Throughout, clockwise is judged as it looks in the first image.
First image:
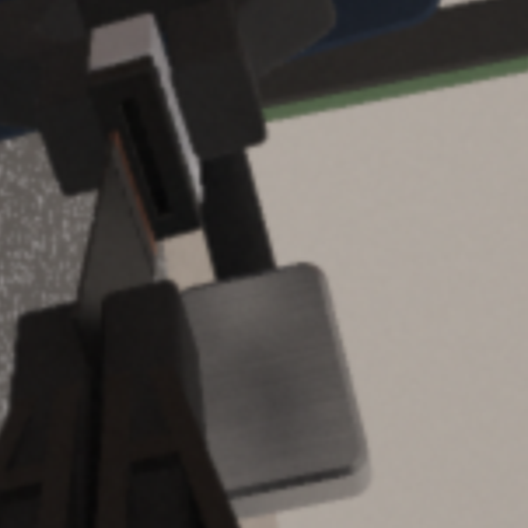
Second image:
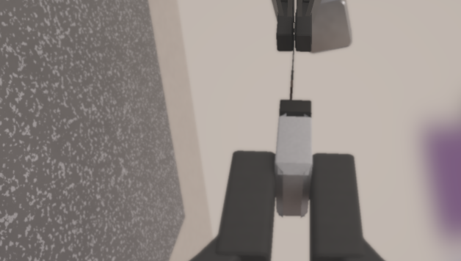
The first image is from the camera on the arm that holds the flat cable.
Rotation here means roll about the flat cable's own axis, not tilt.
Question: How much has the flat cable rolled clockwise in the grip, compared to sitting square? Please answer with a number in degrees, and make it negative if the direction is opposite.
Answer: -4
